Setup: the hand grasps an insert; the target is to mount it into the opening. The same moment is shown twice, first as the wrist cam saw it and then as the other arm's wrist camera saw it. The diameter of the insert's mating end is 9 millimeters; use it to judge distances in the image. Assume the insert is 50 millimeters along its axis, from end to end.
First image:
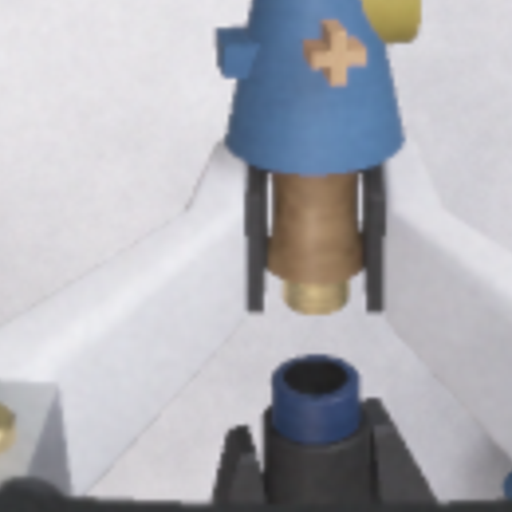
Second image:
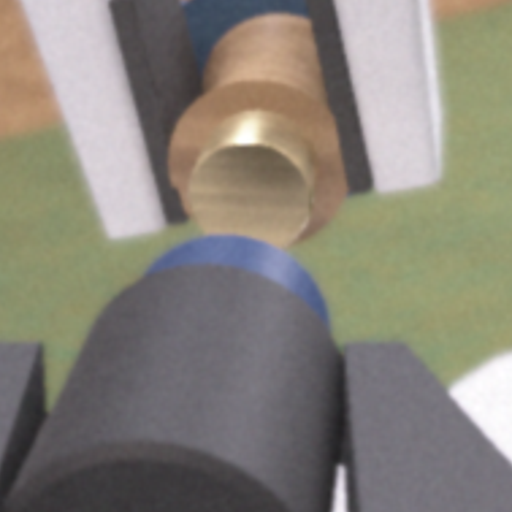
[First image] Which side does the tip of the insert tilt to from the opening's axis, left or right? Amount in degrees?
0 degrees

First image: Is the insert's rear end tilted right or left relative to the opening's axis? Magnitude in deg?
0 degrees

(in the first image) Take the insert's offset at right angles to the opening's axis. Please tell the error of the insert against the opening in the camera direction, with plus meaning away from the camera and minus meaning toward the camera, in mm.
-2.5 mm

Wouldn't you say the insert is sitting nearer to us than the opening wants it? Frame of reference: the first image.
Yes

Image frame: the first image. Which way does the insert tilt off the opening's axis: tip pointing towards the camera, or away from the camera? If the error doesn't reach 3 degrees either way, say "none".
none

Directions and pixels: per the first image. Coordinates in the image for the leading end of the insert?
(315, 299)

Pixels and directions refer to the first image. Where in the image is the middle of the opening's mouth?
(315, 377)

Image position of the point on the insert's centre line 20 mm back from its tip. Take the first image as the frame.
(315, 163)

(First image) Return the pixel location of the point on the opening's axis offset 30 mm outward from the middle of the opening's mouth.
(315, 186)

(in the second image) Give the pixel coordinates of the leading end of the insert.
(249, 198)

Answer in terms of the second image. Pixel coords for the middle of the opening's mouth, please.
(230, 324)

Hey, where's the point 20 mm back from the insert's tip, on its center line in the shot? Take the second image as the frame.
(277, 105)

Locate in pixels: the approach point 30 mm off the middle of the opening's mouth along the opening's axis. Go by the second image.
(280, 152)

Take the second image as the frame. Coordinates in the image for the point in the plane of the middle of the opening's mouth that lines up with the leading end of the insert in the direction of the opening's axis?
(221, 288)

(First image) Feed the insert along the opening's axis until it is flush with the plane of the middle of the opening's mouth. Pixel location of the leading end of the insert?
(315, 387)
